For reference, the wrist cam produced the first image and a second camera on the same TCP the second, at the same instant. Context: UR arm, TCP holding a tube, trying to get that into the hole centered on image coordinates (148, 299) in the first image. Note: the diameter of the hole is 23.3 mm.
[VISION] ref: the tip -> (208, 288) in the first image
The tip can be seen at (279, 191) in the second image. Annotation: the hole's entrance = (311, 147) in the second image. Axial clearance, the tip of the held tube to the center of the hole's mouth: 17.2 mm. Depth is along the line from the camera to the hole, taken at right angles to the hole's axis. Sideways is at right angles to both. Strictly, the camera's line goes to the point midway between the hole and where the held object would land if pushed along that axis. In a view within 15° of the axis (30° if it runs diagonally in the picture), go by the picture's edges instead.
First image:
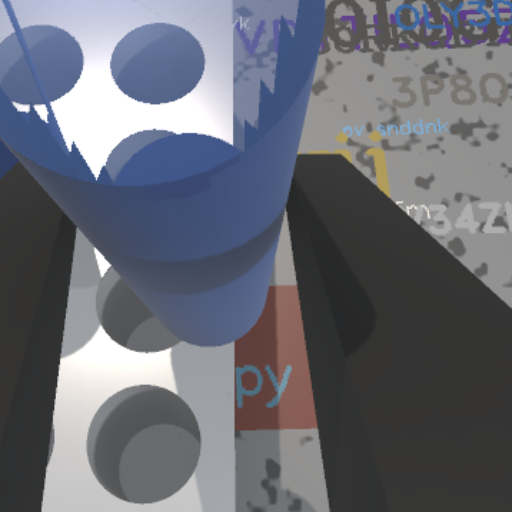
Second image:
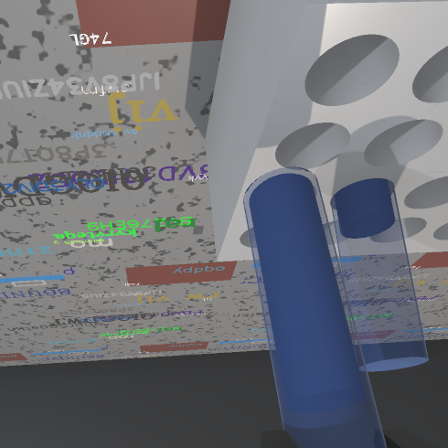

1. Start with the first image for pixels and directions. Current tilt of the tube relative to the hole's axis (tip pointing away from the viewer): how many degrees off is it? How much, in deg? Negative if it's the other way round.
9
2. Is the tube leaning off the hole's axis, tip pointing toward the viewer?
no
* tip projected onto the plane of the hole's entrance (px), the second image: (273, 143)
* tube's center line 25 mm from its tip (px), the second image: (294, 260)
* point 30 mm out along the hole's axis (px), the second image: (325, 232)
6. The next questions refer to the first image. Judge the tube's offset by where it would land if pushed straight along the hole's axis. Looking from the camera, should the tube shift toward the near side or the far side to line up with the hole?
Far side
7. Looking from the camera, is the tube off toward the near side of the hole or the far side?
Near side
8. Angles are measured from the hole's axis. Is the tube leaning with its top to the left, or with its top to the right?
Top to the left
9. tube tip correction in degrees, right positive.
-2
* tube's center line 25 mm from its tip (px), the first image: (203, 267)
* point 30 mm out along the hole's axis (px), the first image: (134, 253)
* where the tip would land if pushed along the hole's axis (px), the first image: (210, 312)
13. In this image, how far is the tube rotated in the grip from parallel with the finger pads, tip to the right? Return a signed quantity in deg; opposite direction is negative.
4
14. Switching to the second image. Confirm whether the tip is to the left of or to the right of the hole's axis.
left
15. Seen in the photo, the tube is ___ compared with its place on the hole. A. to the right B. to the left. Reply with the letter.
B
